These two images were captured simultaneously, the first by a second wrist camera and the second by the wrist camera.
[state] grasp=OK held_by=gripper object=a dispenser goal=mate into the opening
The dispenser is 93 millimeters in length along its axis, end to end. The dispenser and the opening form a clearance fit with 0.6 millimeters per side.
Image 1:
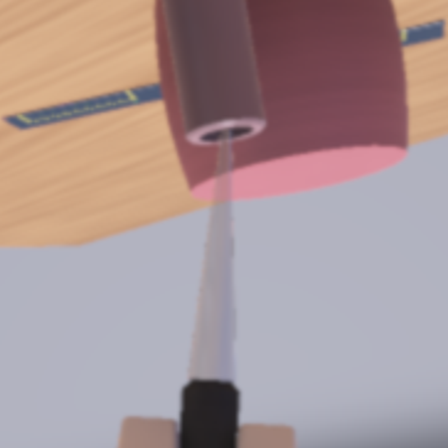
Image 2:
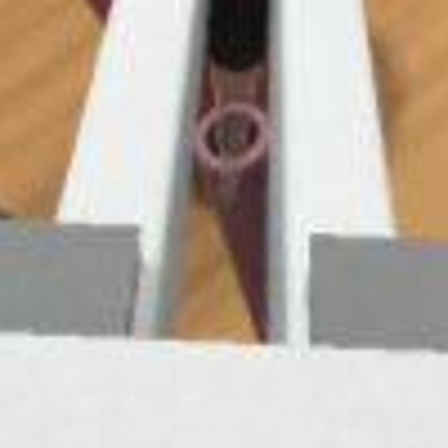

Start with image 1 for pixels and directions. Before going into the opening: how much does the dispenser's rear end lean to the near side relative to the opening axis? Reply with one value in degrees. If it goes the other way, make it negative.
3

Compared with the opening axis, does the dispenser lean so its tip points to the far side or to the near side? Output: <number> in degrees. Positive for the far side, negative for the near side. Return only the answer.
3

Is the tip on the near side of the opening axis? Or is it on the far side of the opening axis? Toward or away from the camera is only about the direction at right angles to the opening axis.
Near side

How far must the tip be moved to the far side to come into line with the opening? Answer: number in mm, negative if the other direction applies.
10

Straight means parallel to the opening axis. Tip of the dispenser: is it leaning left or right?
Right.

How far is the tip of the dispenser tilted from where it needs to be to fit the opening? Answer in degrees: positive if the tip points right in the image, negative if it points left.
+13°
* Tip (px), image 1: x=226, y=129
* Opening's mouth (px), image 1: x=226, y=134
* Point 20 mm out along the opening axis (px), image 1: x=256, y=308
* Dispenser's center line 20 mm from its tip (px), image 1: x=215, y=320
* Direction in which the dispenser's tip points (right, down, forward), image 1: [0.06, -1.00, -0.01]
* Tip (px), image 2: x=228, y=201
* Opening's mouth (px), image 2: x=231, y=134
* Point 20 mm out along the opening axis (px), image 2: x=195, y=18
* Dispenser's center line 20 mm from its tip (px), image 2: x=234, y=89
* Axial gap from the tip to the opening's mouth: 2 mm
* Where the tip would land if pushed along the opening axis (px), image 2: x=230, y=210
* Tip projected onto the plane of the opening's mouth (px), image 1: x=223, y=114
